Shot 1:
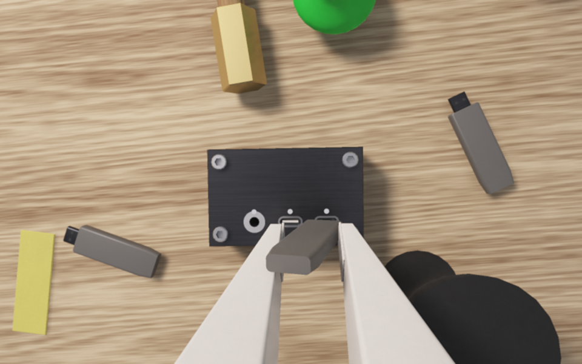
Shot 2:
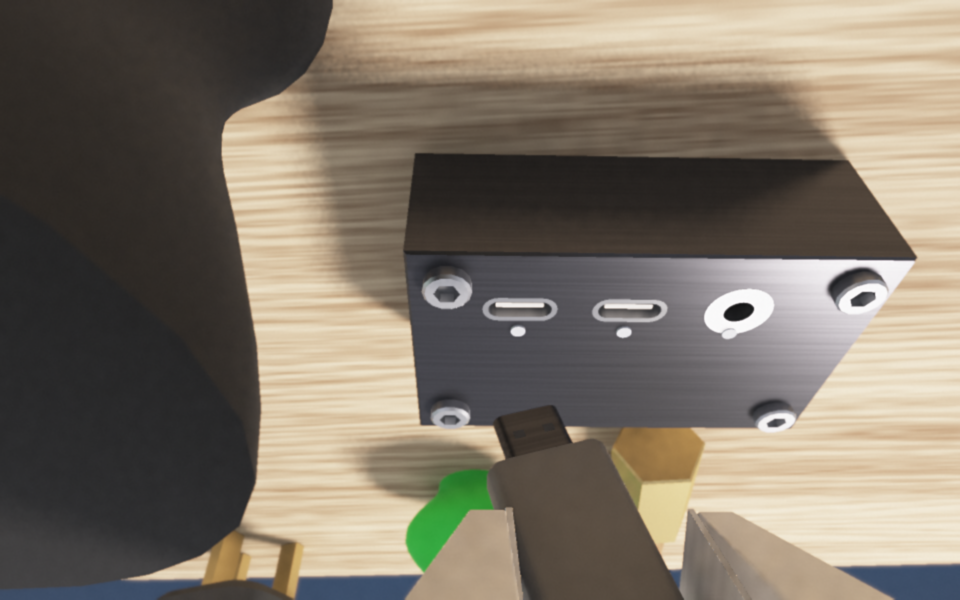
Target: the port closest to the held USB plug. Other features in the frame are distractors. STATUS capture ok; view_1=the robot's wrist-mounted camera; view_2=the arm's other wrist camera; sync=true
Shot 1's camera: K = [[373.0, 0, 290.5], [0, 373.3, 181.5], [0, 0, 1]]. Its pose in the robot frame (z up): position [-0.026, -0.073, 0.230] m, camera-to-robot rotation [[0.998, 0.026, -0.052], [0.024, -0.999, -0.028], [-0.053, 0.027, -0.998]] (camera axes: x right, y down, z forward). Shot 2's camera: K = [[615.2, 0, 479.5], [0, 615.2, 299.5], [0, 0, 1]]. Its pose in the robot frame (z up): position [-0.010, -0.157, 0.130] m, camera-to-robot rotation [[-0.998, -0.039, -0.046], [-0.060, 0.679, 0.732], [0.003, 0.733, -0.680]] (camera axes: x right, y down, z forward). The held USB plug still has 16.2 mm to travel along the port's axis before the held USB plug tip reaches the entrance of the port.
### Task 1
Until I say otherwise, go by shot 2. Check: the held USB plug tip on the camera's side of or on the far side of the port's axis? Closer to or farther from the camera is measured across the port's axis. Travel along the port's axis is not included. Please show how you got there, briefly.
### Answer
Tip at (524, 415), port at (520, 309)
Gap along the axis ≈ 16.2 mm
Pushed straight in, it lands at (518, 316)
Its miss has a component of 7.2 px away from the camera
Scale that way ≈ 4.73 px/mm
Offset = 7.2 / 4.73 = 1.5 mm
Answer: far side

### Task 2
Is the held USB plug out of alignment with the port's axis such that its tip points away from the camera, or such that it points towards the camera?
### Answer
away

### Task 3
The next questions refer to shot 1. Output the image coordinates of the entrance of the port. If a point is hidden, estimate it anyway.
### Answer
(326, 221)

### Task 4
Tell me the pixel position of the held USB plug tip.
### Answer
(328, 223)

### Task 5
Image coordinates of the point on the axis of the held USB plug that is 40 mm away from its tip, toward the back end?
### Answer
(296, 255)

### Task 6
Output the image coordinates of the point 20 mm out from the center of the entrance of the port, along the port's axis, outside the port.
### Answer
(328, 228)

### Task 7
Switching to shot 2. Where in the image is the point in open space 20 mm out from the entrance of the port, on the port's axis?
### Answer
(528, 436)

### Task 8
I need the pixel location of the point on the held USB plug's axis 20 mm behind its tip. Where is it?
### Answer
(589, 570)

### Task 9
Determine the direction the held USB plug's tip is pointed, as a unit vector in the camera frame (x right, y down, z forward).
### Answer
[-0.28, -0.64, 0.72]

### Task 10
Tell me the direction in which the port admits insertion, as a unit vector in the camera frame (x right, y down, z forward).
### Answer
[0.00, -0.73, 0.68]

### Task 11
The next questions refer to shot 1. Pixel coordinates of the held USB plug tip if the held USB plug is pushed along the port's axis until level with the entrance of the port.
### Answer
(326, 217)

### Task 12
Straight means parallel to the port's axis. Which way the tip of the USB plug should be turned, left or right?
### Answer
It should be turned to the left.

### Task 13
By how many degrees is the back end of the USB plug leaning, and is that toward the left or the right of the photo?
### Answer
16°, toward the left.

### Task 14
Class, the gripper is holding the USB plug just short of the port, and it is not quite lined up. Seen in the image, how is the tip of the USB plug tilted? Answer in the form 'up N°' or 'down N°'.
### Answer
up 6°

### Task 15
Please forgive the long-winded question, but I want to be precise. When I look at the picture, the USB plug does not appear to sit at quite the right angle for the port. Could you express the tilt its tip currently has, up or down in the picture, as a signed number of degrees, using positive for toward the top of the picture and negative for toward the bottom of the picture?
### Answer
+6°
